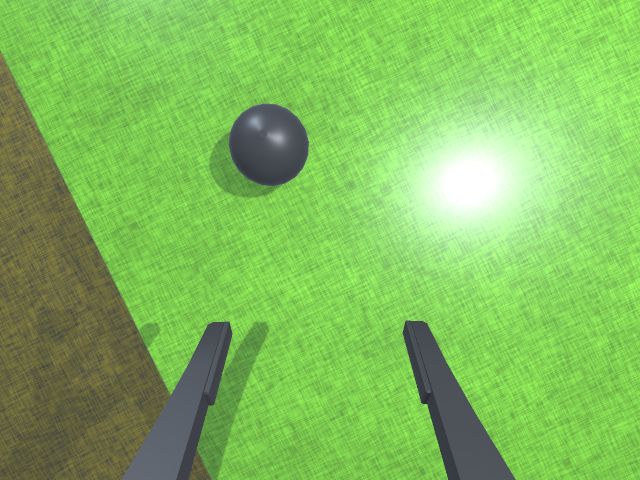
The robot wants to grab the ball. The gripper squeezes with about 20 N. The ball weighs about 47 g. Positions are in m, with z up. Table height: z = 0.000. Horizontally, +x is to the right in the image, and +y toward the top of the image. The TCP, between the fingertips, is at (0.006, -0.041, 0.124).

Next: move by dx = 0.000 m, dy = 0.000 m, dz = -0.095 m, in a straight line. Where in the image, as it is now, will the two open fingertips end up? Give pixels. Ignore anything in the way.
(269, 286) and (365, 286)

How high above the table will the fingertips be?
0.028 m

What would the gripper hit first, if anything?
Nothing
